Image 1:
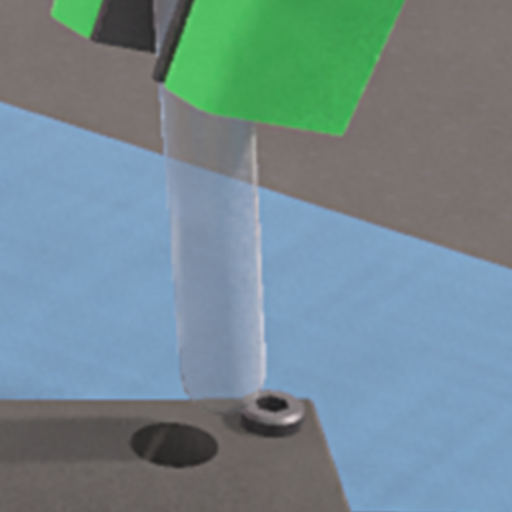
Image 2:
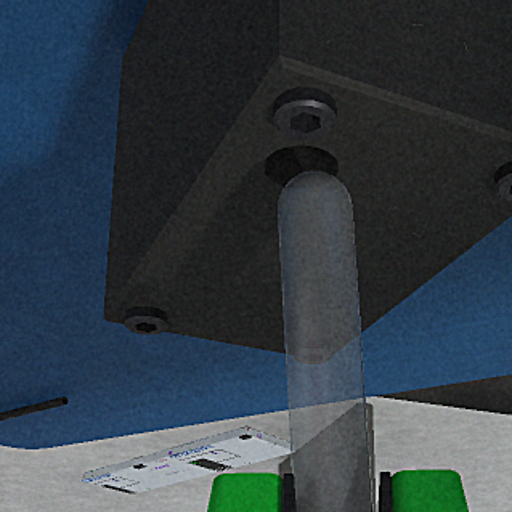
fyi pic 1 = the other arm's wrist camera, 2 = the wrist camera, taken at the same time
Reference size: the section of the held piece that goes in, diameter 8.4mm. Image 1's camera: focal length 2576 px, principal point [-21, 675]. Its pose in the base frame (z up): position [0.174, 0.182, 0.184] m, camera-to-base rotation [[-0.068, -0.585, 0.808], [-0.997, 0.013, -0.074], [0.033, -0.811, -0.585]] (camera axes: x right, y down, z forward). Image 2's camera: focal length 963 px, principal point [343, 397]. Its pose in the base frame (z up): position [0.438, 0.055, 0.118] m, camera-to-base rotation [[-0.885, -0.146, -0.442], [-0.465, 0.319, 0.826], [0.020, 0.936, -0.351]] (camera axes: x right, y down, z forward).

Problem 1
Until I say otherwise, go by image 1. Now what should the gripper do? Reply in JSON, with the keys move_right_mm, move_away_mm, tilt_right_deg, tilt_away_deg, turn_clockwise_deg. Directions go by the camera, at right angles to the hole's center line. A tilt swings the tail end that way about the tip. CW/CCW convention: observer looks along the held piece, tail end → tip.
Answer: {"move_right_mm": -4.6, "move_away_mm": -1.8, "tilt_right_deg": 7, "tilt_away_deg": 9, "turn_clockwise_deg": 0}
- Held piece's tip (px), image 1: [224, 404]
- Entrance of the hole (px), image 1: [174, 444]
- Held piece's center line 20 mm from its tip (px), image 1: [215, 238]
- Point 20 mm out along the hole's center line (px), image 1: [190, 265]
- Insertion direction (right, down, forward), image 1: [-0.03, 0.81, 0.58]
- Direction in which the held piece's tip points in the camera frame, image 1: [0.11, 0.72, 0.69]
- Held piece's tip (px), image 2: [312, 174]
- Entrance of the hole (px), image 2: [301, 167]
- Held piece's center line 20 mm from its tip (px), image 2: [323, 347]
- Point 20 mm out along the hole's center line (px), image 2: [302, 320]
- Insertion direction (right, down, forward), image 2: [-0.02, -0.94, 0.35]
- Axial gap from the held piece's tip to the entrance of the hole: 4.1 mm
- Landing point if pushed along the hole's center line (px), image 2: [312, 144]
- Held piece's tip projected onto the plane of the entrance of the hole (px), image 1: [220, 440]
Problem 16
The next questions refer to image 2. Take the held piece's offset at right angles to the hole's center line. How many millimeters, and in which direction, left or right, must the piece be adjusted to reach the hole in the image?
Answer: 1.3 mm, left
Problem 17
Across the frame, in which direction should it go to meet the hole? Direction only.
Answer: left
